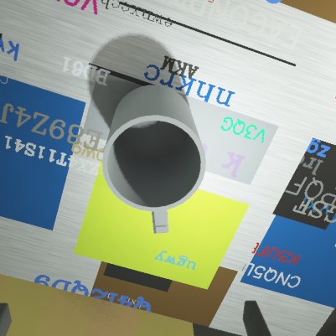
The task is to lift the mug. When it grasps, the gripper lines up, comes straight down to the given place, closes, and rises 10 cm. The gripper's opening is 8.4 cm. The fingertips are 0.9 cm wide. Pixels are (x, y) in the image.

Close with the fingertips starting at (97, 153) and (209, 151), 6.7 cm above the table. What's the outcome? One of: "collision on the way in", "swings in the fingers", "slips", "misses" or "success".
success
